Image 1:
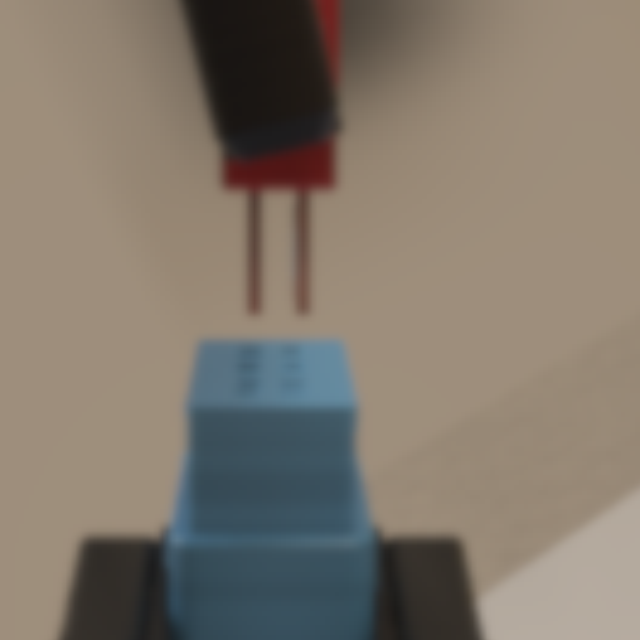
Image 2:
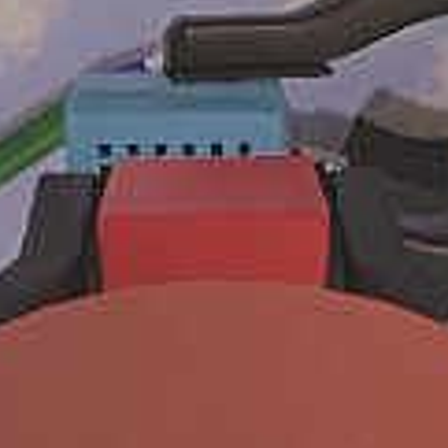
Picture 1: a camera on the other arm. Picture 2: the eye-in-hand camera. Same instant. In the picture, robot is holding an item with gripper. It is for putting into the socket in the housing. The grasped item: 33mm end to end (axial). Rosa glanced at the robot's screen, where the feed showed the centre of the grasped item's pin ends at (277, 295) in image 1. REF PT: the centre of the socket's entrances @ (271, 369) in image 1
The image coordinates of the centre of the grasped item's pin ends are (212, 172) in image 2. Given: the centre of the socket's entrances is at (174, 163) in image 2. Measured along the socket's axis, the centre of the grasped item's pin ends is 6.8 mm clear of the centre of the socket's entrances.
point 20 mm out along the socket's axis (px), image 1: (271, 113)
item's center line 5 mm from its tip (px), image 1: (277, 229)
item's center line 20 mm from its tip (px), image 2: (213, 217)
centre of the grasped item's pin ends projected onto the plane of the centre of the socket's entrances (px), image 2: (212, 159)
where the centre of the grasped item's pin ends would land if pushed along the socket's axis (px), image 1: (277, 382)
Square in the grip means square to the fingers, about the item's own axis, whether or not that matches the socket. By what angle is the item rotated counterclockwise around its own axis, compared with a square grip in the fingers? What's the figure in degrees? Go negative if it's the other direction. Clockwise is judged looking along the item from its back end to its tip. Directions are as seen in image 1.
0
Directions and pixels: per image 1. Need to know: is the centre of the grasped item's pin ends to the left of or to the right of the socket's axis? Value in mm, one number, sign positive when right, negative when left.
1
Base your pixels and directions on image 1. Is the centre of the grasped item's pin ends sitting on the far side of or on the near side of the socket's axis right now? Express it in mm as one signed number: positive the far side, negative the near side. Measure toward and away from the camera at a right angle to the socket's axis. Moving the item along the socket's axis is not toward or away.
-5
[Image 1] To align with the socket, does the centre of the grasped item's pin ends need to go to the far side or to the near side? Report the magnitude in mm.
5 mm to the far side
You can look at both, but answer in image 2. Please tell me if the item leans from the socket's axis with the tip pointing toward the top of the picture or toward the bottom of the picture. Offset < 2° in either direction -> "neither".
neither
